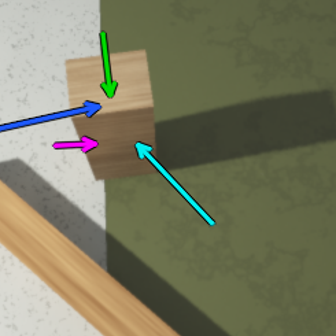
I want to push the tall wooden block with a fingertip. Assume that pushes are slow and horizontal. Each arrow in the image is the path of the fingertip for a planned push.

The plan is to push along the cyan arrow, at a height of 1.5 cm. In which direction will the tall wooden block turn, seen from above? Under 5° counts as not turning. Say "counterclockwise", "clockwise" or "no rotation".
counterclockwise
